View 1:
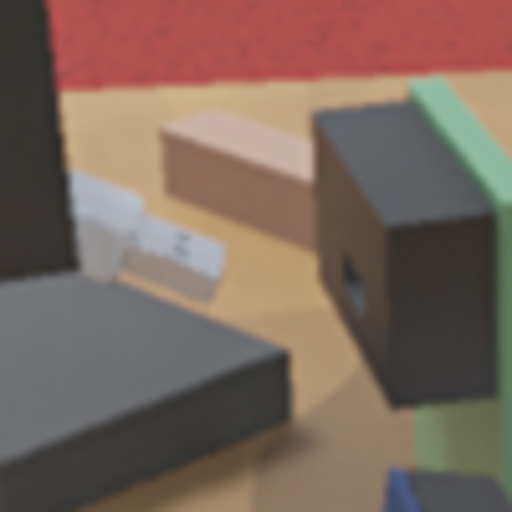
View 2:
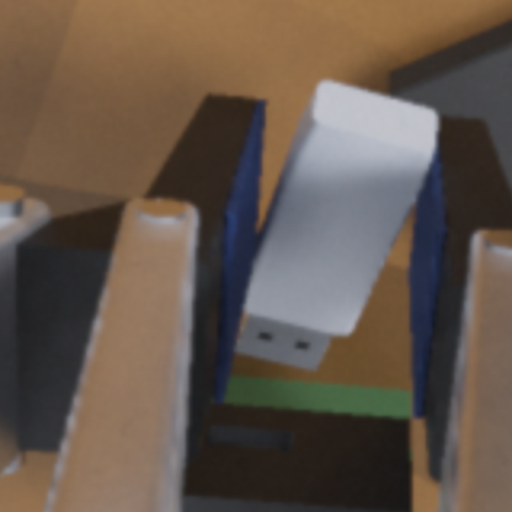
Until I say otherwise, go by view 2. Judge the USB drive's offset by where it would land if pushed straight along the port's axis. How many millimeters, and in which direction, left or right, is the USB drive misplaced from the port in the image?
3 mm, right
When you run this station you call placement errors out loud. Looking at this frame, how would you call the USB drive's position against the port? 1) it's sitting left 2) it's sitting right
2
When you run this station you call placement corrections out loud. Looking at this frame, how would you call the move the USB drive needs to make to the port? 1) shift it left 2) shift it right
1
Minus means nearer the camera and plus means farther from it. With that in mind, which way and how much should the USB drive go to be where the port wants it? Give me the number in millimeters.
+2 mm
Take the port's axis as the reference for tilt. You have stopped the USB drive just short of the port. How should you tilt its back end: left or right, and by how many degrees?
Left, 10°
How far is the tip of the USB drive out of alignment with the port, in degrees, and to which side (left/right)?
10 degrees, left
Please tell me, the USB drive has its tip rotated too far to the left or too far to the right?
Too far to the left.
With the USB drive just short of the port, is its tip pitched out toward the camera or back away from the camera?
Back away from the camera
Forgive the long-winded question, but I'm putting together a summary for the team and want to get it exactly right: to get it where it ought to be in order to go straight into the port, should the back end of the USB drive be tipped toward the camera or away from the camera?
Away
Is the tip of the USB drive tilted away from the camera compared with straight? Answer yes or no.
yes
